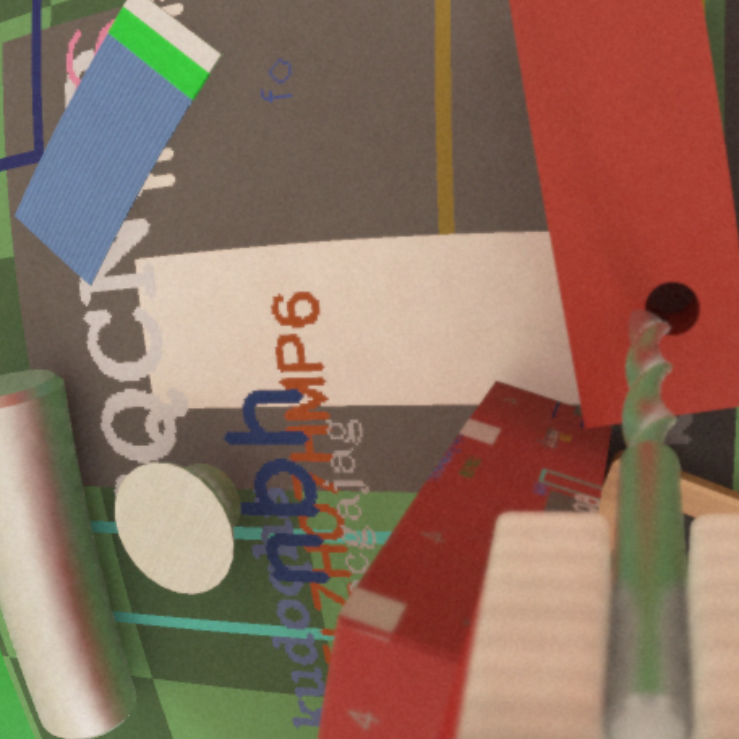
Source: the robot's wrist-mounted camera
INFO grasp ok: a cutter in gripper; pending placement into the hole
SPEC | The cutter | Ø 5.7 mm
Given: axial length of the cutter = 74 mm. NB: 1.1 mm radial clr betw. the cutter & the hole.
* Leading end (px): (649, 321)
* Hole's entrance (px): (672, 308)
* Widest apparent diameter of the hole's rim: 55 px
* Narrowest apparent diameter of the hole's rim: 54 px
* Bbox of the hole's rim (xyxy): [644, 281, 700, 335]
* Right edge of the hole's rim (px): (700, 309)
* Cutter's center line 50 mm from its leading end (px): (649, 518)
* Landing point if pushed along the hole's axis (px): (649, 319)

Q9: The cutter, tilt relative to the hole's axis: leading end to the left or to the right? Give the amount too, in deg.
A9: 0°

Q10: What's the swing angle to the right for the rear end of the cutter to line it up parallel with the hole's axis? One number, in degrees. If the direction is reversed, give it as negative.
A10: 0

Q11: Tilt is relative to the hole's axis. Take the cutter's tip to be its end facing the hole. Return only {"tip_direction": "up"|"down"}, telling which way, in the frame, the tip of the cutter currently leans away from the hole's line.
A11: {"tip_direction": "up"}

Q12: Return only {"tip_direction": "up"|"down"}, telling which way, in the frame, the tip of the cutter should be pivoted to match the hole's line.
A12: {"tip_direction": "down"}

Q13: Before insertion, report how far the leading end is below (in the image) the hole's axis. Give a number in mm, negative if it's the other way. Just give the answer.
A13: 1.5
